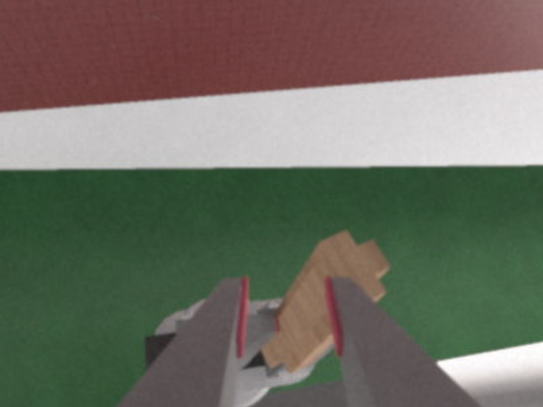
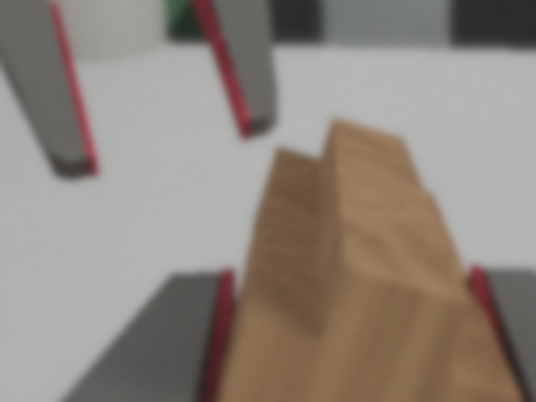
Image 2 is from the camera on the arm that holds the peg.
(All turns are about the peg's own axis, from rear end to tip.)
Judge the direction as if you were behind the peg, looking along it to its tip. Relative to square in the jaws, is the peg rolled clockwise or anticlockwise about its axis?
clockwise

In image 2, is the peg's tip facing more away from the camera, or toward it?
away

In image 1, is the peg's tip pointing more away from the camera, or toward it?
toward
